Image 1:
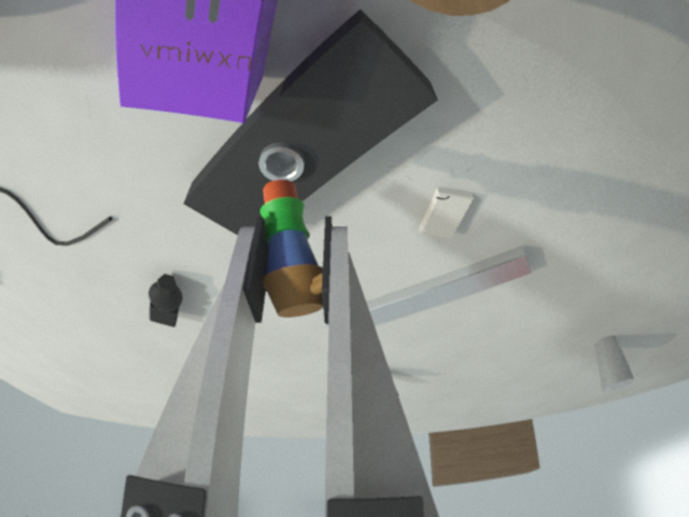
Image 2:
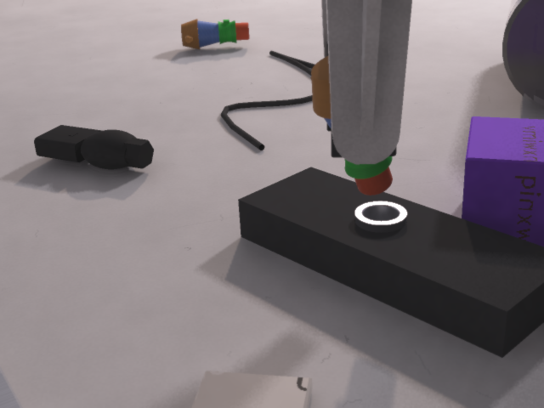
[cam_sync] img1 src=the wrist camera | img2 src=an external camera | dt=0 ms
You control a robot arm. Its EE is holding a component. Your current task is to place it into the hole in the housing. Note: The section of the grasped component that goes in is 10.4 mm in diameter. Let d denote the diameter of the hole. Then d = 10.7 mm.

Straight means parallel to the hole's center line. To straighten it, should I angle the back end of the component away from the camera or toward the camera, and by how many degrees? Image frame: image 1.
Toward the camera, 14 degrees
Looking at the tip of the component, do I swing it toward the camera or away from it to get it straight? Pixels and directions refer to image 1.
Away
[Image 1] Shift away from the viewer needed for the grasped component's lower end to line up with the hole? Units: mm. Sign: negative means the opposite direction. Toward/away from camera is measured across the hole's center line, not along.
-1.6
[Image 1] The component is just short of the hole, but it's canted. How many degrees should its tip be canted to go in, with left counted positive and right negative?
-16°
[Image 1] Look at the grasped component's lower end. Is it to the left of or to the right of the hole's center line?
Right
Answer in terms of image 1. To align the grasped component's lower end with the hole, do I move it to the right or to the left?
Left
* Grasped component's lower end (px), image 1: (279, 187)
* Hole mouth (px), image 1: (281, 165)
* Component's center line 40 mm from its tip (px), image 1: (299, 308)
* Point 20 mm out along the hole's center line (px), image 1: (273, 206)
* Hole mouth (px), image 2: (380, 212)
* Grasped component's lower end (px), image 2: (375, 183)
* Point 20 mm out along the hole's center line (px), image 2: (381, 149)
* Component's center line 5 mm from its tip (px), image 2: (371, 170)
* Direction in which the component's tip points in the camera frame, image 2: [0.34, 0.74, 0.59]
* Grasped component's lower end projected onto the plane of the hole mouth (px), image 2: (375, 213)
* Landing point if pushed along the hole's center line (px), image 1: (282, 169)
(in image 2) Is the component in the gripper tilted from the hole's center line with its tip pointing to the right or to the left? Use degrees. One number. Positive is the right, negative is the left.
+15
